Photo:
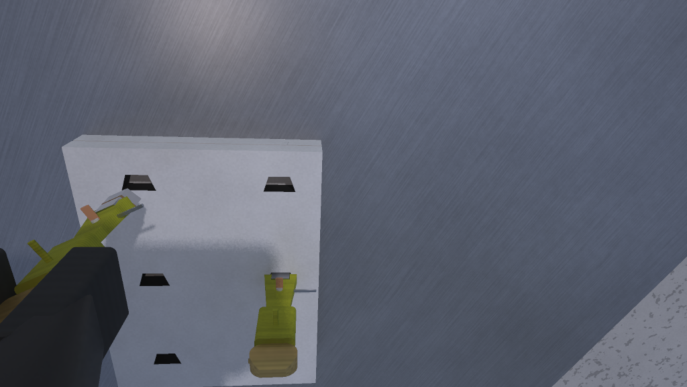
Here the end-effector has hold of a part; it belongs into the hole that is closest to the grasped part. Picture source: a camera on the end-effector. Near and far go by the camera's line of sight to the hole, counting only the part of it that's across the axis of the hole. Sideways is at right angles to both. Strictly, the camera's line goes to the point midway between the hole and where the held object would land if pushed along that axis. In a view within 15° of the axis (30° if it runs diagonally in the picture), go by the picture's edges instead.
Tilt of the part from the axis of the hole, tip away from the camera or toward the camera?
toward
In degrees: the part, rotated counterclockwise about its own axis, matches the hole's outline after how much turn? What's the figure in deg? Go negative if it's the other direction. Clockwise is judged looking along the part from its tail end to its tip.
-26
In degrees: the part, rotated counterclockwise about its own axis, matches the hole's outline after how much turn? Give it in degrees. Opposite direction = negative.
-26
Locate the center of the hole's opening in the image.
(137, 182)
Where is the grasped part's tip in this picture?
(123, 198)
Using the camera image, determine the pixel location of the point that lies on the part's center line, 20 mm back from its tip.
(90, 237)
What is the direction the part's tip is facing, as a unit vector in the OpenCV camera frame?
[-0.07, -0.46, 0.89]
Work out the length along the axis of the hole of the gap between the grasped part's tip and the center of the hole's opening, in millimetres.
11 mm
